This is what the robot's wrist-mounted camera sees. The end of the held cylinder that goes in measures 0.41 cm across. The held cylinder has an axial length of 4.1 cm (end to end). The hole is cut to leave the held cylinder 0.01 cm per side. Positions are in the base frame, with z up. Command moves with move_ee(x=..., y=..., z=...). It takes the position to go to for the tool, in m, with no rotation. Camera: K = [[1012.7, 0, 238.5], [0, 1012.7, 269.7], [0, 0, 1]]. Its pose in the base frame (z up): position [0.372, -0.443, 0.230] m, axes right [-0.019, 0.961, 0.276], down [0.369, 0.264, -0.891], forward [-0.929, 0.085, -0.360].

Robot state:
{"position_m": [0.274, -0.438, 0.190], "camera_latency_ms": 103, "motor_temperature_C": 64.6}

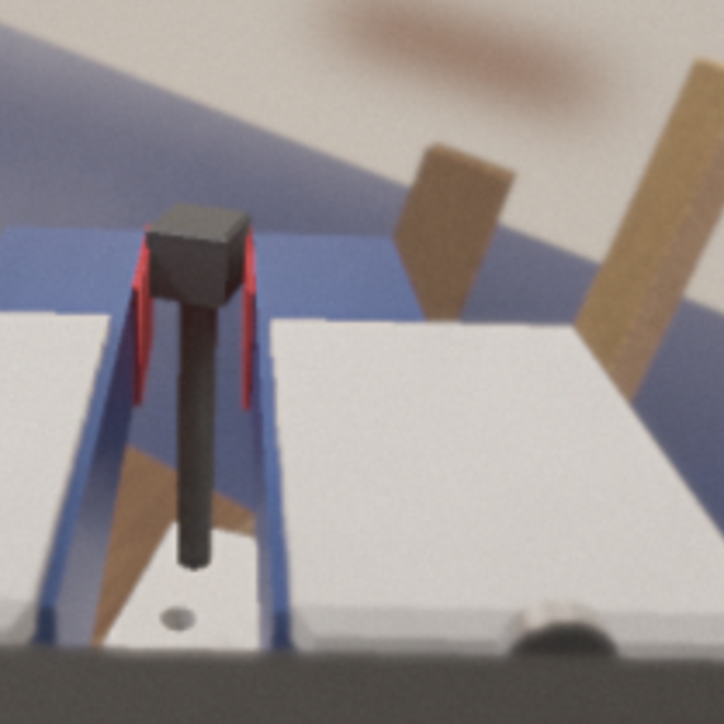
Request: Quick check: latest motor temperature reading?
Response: 64.6 C
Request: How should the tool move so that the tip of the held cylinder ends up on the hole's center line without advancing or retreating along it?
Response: move_ee(x=0.270, y=-0.440, z=0.190)
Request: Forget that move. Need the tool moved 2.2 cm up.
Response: move_ee(x=0.274, y=-0.438, z=0.212)
